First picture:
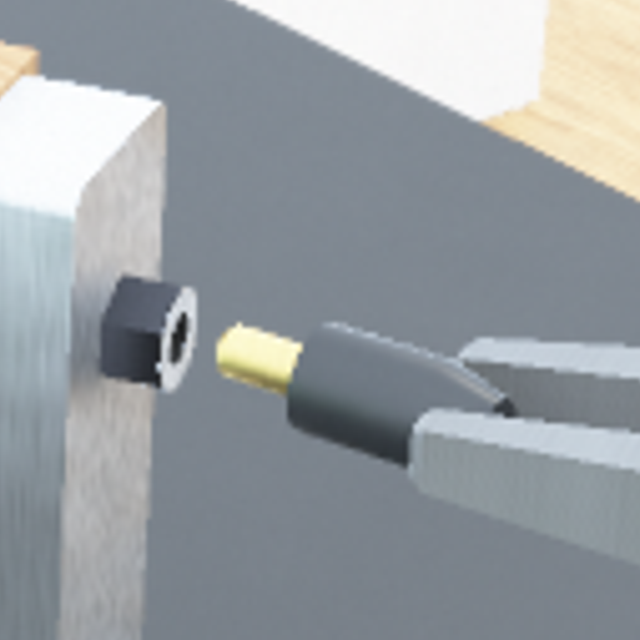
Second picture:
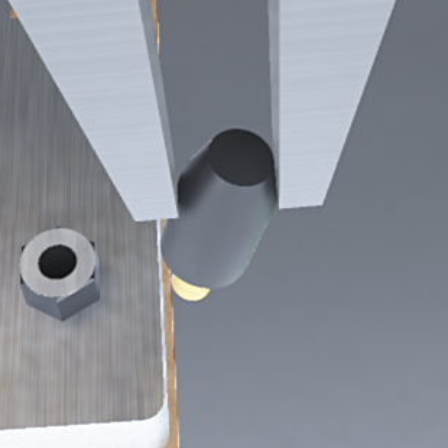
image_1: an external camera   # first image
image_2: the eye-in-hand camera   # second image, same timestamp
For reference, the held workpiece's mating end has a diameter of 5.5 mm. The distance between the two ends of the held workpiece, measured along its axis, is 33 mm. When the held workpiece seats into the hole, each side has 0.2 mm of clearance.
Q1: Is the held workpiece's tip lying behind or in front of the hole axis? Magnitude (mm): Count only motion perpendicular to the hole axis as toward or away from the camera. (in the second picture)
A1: 13.6 mm in front
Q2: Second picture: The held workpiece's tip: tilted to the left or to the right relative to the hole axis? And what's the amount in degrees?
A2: 11° left
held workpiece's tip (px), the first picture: (225, 348)
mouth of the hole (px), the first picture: (178, 339)
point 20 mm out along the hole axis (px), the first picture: (350, 375)
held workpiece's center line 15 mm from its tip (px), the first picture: (348, 388)
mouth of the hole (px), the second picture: (57, 262)
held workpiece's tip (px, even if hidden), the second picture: (190, 284)
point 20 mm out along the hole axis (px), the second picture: (39, 194)
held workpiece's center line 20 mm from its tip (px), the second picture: (218, 212)
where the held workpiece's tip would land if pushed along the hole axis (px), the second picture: (192, 321)
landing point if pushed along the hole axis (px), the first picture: (116, 325)
